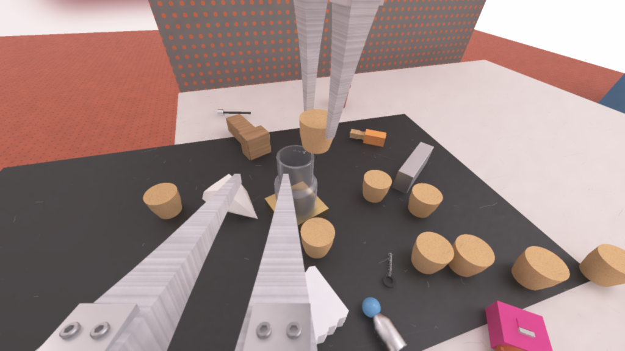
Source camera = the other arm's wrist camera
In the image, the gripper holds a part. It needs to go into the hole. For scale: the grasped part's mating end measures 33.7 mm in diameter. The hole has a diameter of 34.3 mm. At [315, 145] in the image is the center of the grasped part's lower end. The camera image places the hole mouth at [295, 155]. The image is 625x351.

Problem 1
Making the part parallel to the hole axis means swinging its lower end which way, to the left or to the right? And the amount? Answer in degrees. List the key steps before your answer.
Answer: Lower end at [315, 145]
30 mm back along its center line: [318, 119]
If it were straight, that would be at [317, 119]
The difference has a component of 1.1 px to the right
At about 1.08 px/mm, that's 1.1 / 1.08 = 1.0 mm
Its tail end leans asin(1.0 / 30) = 2° that way, so its lower end points to the left
Answer: right, 2°
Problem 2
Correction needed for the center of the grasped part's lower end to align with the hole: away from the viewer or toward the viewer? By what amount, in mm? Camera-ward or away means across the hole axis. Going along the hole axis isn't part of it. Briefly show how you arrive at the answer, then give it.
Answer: Lower end at [315, 145], hole at [295, 155]
Gap along the axis ≈ 11.8 mm
Pushed straight in, it lands at [315, 154]
Its miss has a component of 1.6 px away from the viewer
Scale that way ≈ 0.59 px/mm
Offset = 1.6 / 0.59 = 2.7 mm
Answer: toward, 2.7 mm
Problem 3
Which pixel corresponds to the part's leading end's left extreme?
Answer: [302, 144]
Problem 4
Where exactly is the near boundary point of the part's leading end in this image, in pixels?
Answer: [316, 153]
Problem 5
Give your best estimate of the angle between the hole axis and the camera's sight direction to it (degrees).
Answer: 52°
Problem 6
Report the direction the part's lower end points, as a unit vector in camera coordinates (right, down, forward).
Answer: [-0.07, 0.73, 0.68]
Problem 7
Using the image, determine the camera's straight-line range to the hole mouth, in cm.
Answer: 25.2 cm
